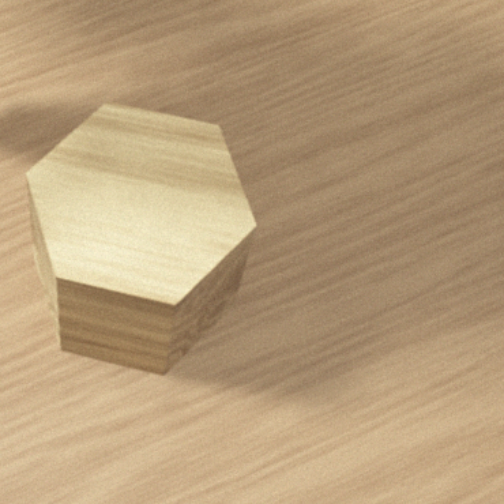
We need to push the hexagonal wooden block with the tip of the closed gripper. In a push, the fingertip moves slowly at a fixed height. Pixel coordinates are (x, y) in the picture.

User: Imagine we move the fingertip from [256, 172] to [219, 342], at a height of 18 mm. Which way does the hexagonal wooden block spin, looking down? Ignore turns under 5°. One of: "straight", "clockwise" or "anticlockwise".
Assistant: clockwise
